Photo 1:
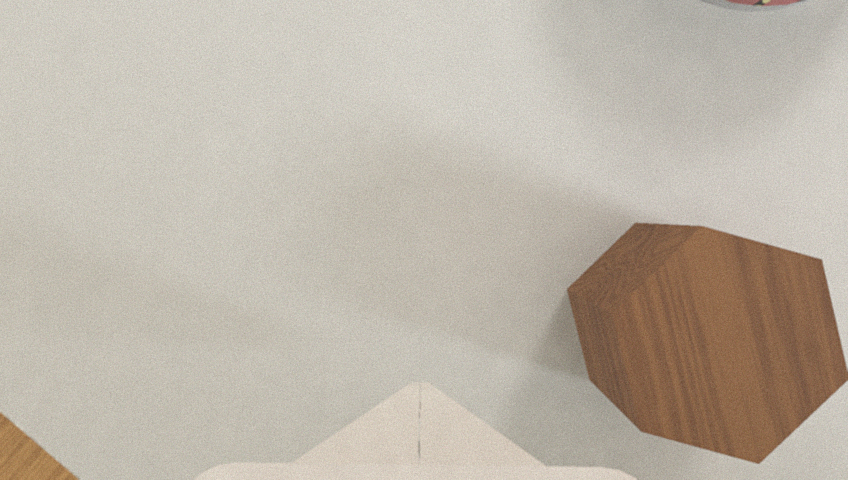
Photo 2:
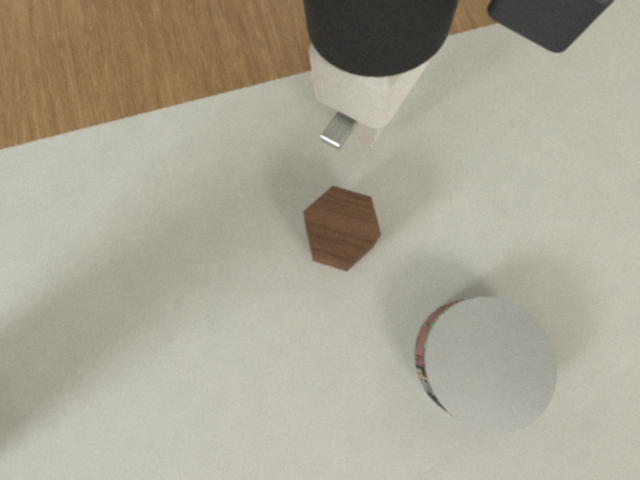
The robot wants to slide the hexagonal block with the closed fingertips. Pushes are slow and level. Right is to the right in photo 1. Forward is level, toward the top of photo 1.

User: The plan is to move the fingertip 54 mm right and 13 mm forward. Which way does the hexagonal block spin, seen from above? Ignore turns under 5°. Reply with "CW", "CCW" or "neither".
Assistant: neither

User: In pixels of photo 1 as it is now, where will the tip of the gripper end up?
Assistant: (627, 346)

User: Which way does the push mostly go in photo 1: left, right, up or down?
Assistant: right

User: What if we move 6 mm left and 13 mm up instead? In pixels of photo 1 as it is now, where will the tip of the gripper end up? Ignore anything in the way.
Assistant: (395, 410)
